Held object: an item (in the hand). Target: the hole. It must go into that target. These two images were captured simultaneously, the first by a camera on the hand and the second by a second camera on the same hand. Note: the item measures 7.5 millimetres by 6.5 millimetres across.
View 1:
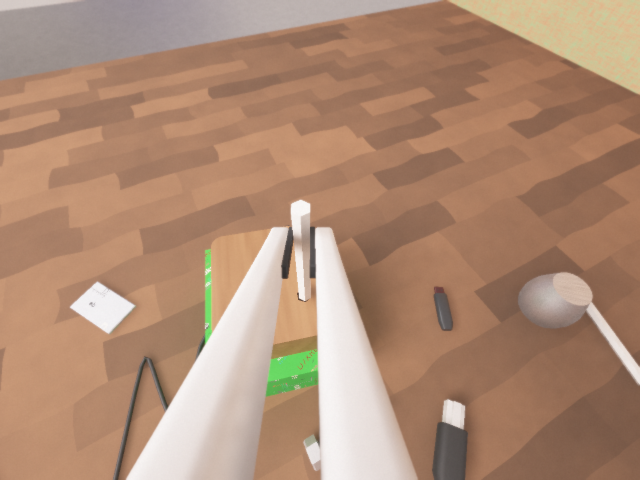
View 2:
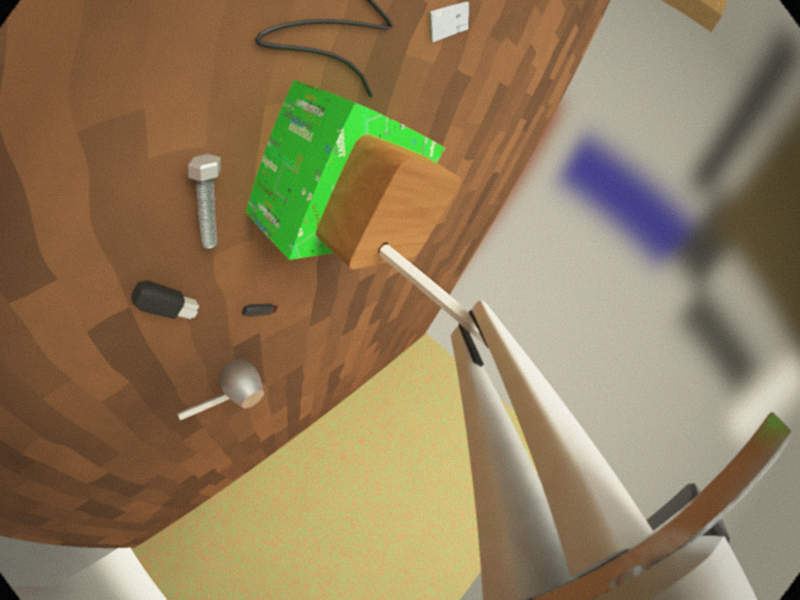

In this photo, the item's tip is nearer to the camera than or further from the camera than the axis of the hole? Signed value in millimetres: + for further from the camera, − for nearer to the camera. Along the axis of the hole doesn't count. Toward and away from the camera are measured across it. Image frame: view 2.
0
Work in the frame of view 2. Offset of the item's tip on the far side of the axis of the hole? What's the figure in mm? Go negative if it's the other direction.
0
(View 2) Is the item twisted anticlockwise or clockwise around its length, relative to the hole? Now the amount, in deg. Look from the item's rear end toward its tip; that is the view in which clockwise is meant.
Clockwise, 11.4°
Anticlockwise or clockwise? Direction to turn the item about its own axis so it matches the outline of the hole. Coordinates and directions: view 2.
Anticlockwise
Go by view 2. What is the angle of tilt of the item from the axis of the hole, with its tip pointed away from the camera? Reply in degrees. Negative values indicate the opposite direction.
0.4
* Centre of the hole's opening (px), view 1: (304, 295)
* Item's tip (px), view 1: (305, 294)
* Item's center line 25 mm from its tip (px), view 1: (304, 274)
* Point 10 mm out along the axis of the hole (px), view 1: (303, 287)
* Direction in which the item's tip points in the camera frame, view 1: [-0.02, 0.56, 0.83]
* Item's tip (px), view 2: (383, 250)
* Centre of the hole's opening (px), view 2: (382, 247)
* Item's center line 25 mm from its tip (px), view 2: (417, 278)
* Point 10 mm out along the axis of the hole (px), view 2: (396, 258)
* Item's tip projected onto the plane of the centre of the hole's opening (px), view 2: (382, 248)
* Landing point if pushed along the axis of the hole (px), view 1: (305, 295)
